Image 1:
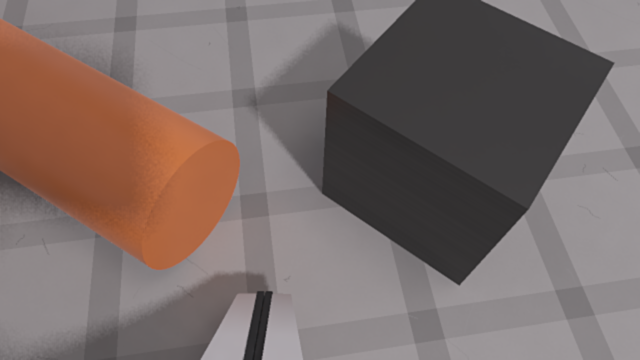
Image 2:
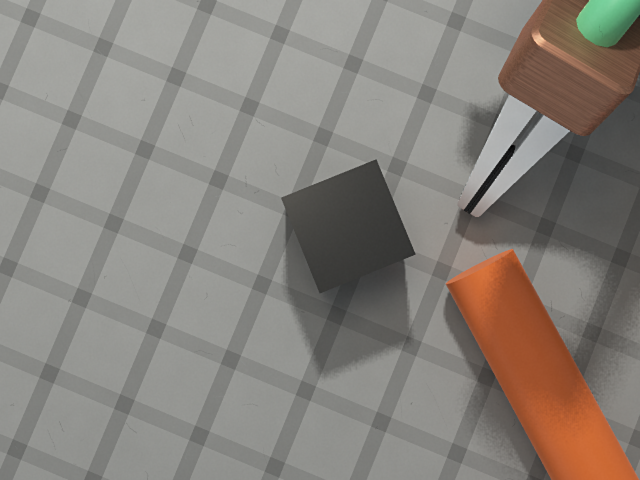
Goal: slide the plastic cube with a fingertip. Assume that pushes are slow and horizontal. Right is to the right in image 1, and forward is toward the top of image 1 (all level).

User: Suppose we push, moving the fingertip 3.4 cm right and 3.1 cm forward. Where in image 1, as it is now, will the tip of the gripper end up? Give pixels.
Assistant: (407, 185)

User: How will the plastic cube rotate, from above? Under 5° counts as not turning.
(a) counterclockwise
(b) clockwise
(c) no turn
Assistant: c
